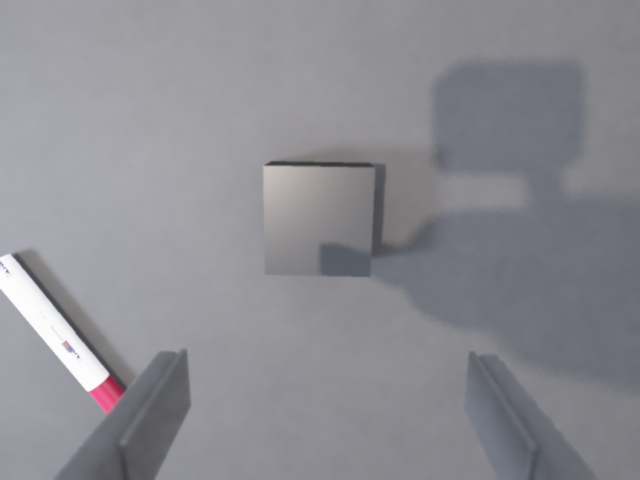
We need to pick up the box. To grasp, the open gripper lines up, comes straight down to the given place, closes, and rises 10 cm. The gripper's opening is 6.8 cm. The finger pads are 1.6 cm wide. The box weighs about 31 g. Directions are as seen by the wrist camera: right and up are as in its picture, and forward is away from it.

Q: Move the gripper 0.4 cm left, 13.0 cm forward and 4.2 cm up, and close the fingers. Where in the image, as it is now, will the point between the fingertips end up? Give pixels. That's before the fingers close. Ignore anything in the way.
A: [316, 224]

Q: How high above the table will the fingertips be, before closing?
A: 3.9 cm

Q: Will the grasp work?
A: No
